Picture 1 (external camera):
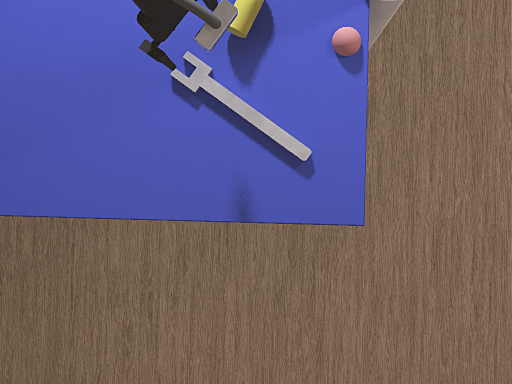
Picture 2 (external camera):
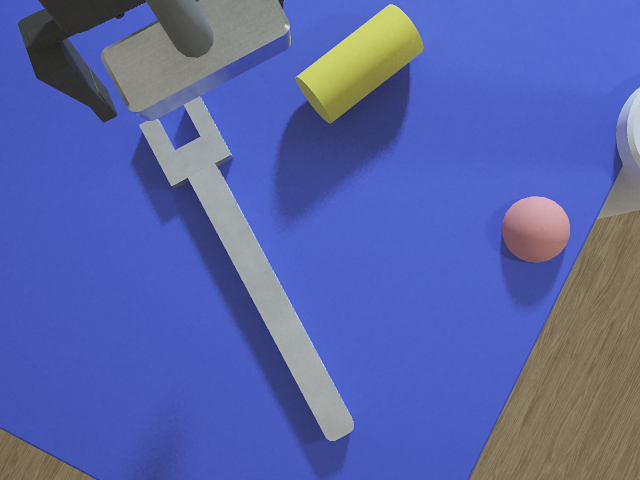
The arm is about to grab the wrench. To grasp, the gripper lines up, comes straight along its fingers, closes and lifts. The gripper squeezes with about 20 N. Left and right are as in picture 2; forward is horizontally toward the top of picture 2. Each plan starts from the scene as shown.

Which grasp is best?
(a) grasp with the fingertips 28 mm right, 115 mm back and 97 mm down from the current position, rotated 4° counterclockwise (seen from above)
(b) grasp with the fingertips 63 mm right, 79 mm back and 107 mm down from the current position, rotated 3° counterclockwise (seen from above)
(a)

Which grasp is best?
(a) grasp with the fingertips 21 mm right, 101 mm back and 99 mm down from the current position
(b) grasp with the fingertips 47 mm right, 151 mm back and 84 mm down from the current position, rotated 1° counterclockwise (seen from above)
(a)

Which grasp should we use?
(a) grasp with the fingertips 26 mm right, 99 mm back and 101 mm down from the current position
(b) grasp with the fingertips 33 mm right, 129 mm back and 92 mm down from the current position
(a)

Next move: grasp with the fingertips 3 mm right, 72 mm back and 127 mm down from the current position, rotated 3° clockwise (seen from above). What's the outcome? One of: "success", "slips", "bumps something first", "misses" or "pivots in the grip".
bumps something first

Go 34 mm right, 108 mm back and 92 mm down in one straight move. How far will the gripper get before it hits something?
All the way

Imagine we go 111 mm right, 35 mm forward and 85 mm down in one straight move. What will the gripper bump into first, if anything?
The rod

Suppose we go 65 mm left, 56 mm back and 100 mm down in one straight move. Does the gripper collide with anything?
Yes.

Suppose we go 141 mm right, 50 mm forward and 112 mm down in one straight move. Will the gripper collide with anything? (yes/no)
yes
